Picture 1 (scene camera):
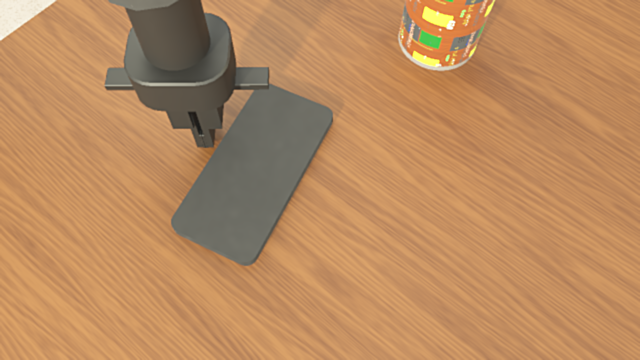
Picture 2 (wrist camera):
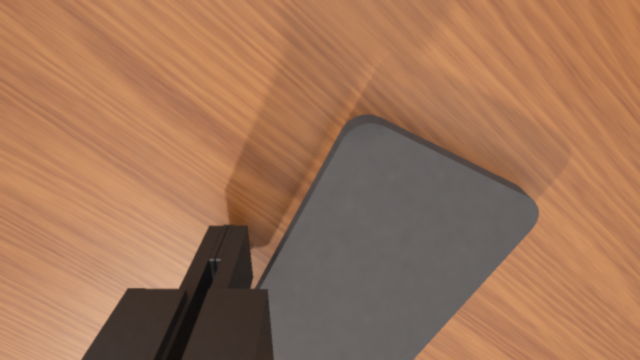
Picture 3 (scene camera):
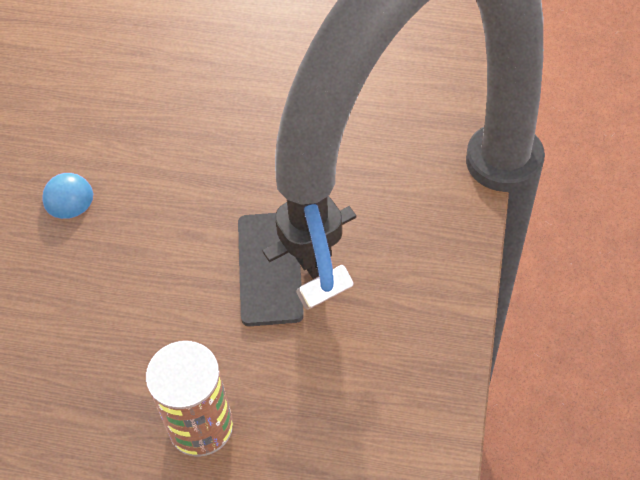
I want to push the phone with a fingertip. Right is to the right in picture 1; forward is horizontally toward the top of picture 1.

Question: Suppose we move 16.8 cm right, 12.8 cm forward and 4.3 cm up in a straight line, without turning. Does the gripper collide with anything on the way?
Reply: Yes.
